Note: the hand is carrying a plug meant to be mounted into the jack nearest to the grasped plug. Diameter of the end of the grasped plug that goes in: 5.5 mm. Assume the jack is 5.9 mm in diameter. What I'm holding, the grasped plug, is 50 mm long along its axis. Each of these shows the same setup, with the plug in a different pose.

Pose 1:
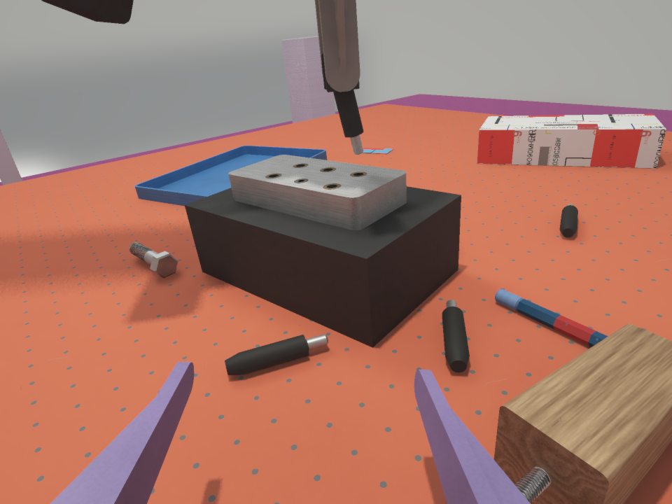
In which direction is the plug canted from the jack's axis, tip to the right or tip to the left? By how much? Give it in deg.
right, 10.0°
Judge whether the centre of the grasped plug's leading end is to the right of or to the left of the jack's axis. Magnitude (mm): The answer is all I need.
right, 1.1 mm
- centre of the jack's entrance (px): (358, 174)
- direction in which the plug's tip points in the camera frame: [0.26, 0.85, 0.46]
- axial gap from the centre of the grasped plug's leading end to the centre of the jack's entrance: 11.1 mm

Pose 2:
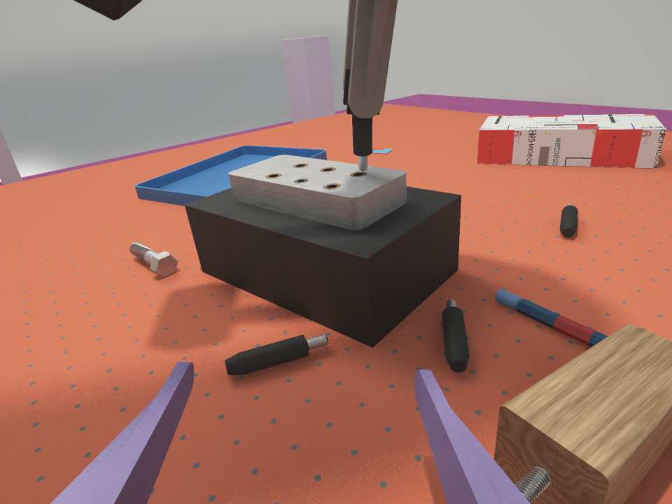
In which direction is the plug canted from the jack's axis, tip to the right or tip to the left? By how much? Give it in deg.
left, 2.4°
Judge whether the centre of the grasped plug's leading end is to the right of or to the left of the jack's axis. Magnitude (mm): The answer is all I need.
right, 2.8 mm
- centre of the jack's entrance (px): (358, 174)
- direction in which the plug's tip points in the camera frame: [0.06, 0.74, 0.67]
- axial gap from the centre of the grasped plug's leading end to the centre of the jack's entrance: 1.9 mm

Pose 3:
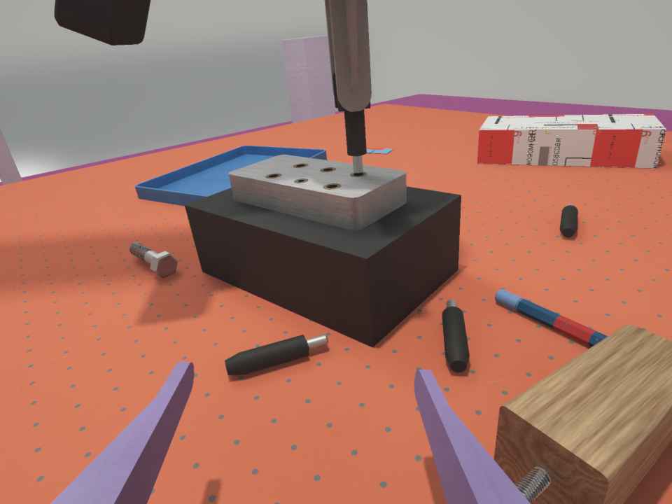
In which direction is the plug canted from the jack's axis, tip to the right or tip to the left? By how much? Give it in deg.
0.0°
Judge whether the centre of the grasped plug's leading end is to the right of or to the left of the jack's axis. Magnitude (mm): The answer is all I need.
0.0 mm
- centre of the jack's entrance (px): (358, 174)
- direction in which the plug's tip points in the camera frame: [0.09, 0.88, 0.46]
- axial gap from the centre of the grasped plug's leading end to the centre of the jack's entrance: 0.8 mm
